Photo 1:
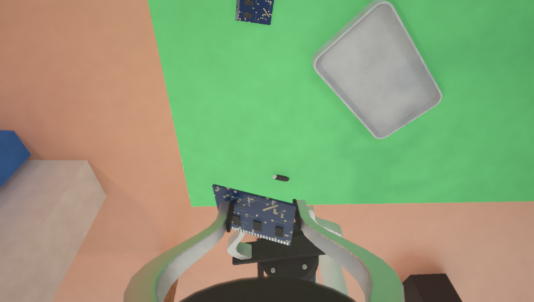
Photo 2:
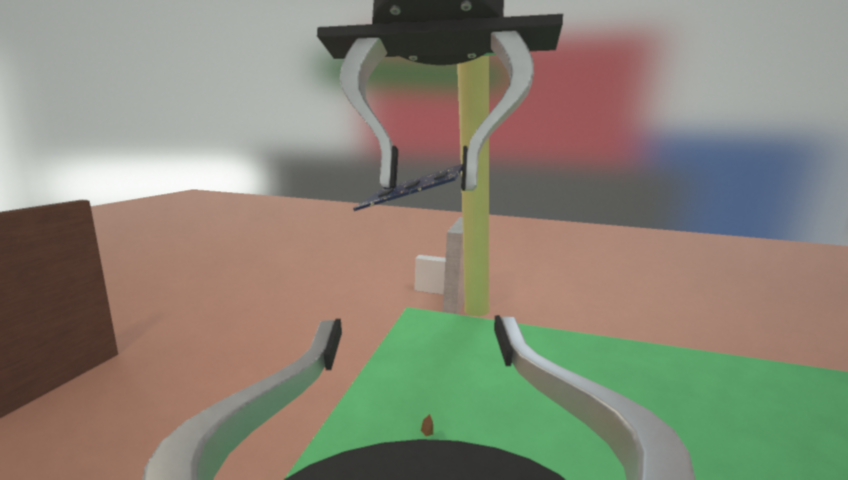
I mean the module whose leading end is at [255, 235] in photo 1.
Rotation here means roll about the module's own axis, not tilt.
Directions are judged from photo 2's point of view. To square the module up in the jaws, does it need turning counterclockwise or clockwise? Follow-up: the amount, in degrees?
clockwise, 18°
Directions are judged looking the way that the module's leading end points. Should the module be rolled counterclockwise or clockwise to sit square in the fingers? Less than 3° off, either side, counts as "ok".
counterclockwise
